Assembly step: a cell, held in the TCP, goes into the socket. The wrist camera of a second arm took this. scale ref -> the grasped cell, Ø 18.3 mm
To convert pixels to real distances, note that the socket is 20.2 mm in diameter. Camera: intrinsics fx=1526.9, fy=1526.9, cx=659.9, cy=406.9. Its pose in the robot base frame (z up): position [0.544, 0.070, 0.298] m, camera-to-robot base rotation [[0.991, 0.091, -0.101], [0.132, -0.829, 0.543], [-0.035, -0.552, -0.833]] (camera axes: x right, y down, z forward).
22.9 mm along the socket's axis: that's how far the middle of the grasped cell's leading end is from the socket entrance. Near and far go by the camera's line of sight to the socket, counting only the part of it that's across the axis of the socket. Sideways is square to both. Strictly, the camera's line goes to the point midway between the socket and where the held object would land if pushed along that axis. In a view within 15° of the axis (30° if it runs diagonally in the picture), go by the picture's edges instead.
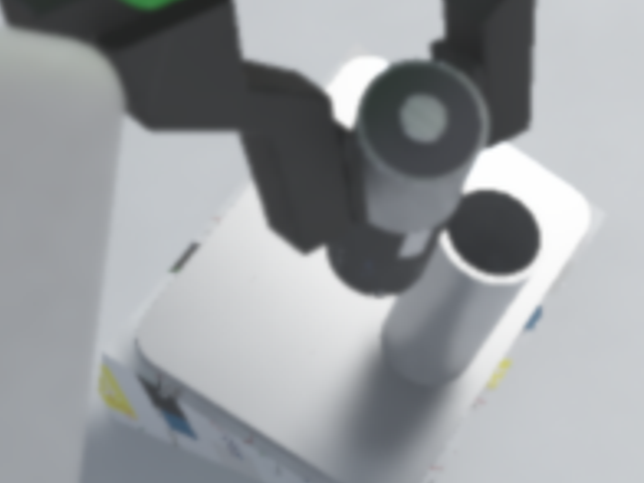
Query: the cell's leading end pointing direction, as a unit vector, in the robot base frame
[-0.35, 0.34, -0.87]
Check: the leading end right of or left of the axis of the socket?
Left
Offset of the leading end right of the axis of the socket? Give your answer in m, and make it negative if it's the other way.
-0.0175
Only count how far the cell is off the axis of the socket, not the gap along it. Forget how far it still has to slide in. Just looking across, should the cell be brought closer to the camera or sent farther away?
farther away
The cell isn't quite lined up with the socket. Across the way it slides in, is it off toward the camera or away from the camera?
toward
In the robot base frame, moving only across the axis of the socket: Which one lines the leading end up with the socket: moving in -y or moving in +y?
+y
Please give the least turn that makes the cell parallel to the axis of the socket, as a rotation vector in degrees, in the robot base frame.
[-11, 3, 5]
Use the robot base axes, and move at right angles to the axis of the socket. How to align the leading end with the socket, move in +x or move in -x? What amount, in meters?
+x, 0.0218 m
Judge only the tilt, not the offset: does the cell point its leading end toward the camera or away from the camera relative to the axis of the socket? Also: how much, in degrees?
Away, 12°
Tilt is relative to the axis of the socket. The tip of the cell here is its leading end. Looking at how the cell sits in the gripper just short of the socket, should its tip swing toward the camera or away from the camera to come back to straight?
Its tip should swing 12° toward the camera.
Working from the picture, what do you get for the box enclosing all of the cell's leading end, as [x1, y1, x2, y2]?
[324, 198, 429, 298]
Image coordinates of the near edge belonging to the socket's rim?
(474, 270)
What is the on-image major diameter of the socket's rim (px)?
102 px
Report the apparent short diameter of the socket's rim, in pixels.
85 px
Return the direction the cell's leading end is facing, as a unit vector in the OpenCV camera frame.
[-0.27, 0.17, 0.95]
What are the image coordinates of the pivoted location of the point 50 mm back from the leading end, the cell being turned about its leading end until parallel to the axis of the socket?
(446, 101)
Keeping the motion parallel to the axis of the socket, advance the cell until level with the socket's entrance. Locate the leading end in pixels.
(352, 301)
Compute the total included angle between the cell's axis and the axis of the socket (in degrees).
12°
